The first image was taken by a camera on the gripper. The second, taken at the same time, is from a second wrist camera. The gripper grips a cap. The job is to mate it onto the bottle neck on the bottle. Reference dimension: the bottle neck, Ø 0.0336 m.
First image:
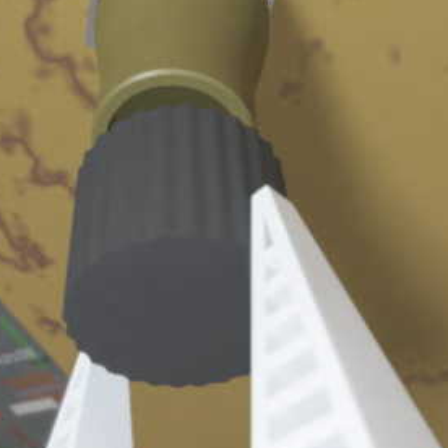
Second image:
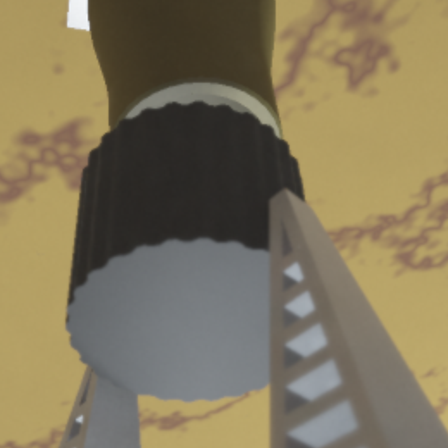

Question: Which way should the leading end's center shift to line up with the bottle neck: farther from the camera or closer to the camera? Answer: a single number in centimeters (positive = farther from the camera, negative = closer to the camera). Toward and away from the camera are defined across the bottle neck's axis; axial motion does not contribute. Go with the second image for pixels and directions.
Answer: 0.17
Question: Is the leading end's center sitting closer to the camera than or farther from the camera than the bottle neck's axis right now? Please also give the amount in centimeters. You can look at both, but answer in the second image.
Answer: closer, 0.17 cm
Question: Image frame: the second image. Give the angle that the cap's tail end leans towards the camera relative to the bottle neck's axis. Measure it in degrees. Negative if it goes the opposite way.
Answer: 3
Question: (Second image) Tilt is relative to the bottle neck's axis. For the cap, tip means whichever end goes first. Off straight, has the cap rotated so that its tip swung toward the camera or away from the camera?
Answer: Away from the camera
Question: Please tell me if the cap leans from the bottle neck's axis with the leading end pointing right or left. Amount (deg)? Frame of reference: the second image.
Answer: right, 3°
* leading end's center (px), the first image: [180, 192]
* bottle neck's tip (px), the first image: [173, 146]
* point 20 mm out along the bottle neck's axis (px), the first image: [169, 211]
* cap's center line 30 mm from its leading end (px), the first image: [184, 313]
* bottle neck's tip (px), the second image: [197, 153]
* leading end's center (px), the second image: [192, 194]
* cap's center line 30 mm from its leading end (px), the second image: [195, 323]
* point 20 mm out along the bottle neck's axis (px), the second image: [205, 229]
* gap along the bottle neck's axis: 1.28 cm
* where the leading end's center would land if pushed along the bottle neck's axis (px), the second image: [187, 148]
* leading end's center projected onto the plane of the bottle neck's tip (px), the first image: [183, 152]
